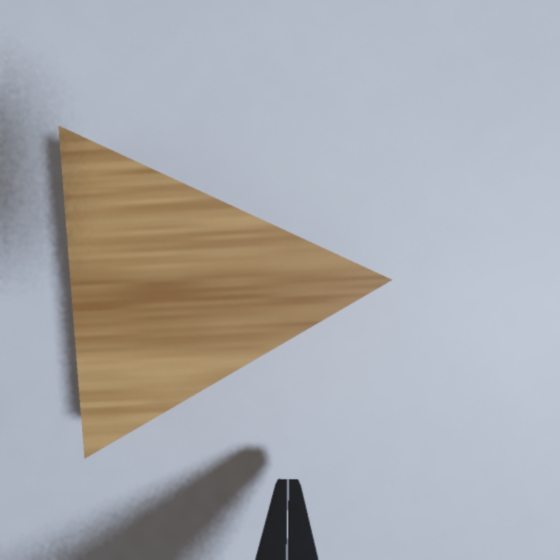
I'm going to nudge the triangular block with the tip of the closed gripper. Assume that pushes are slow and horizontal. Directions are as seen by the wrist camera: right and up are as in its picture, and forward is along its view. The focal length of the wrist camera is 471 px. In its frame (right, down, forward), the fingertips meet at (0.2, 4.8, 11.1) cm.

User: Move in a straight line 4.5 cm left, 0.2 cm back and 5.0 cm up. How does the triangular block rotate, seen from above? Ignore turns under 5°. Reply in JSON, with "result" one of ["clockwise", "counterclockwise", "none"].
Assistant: {"result": "clockwise"}

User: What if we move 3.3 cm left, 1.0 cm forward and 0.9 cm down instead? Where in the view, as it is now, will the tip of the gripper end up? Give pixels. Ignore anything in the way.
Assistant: (160, 503)

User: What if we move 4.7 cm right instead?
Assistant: (485, 484)
